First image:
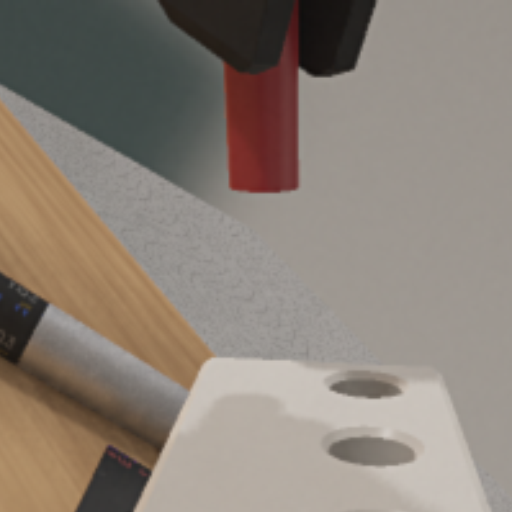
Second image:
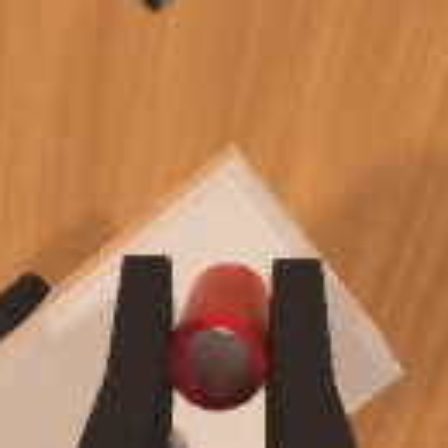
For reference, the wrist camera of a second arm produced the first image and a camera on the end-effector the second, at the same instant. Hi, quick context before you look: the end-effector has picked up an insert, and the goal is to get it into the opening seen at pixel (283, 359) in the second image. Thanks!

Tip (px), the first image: [264, 187]
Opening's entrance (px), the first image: [366, 383]
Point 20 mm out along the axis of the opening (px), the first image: [378, 225]
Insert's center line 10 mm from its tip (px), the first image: [261, 92]
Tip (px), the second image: [229, 303]
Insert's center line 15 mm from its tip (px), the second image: [221, 339]
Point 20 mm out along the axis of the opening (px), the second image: [292, 408]
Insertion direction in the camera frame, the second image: [0.02, -0.32, 0.95]
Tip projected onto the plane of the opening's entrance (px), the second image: [228, 261]
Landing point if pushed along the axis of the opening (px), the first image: [263, 373]

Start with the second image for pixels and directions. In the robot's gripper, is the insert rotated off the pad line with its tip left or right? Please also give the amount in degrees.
3 deg right

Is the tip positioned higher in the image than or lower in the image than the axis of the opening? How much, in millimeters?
13 mm higher

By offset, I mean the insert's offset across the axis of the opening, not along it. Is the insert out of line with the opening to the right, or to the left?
left

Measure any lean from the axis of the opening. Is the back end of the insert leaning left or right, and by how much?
Left, 3°

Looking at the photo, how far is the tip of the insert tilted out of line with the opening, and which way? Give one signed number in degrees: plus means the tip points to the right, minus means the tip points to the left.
3°
